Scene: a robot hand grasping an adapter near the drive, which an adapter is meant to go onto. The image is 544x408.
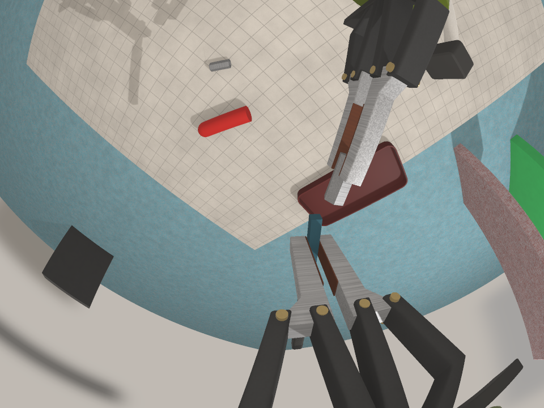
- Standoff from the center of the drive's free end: 3.7 mm
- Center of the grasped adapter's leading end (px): x=333, y=200

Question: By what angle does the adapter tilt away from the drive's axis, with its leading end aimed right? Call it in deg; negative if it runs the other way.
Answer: -15

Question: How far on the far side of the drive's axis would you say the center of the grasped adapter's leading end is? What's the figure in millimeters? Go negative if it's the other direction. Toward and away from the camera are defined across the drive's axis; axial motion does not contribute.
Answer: 15.7

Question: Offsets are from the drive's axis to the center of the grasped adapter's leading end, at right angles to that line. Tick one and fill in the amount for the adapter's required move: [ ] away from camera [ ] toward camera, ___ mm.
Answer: Toward camera, 15.7 mm
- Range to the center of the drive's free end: 11.8 cm
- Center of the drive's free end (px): x=315, y=216
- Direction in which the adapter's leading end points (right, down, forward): [-0.26, 0.87, 0.42]
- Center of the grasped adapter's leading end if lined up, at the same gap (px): x=316, y=210

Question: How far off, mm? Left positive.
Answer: -9.0 mm

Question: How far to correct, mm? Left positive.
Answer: 9.0 mm
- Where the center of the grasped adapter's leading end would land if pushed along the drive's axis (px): x=332, y=206
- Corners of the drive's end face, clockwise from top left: x=308, y=214, x=319, y=213, x=322, y=219, x=311, y=219
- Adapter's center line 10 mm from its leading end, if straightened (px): x=335, y=185
